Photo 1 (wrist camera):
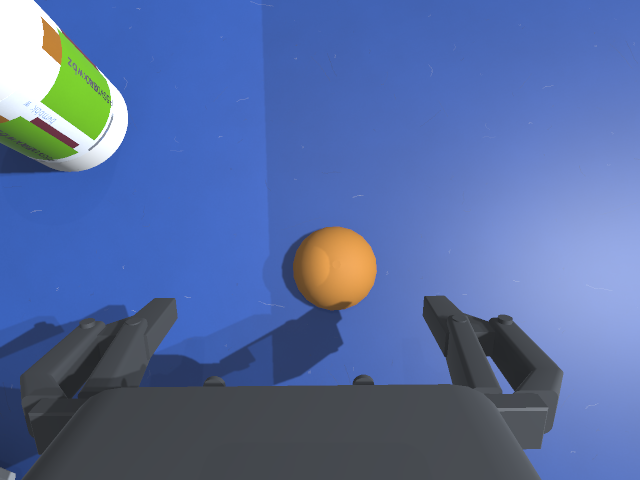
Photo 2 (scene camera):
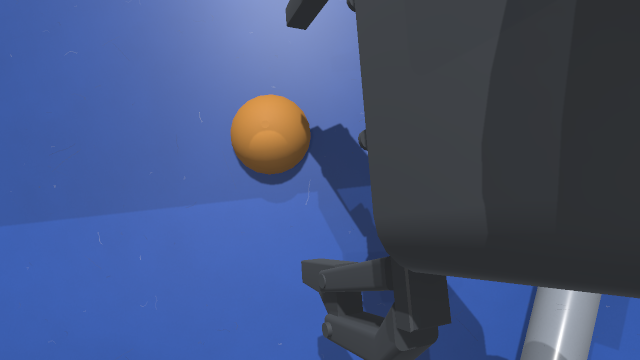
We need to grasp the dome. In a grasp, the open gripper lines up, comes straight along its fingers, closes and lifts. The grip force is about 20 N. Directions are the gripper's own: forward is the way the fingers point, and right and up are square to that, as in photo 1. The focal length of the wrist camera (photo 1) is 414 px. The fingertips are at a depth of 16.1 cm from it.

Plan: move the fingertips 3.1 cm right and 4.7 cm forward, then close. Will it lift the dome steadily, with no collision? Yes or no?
Yes

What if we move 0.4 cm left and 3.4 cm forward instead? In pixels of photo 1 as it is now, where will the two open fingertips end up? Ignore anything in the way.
(191, 277) and (396, 275)

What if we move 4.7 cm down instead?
(188, 409) and (415, 407)
